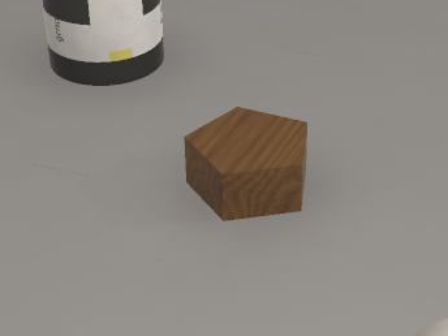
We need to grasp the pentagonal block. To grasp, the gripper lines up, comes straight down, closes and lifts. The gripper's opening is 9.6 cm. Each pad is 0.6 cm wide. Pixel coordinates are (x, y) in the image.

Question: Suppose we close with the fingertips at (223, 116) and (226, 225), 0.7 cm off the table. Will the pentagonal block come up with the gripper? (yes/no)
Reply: yes
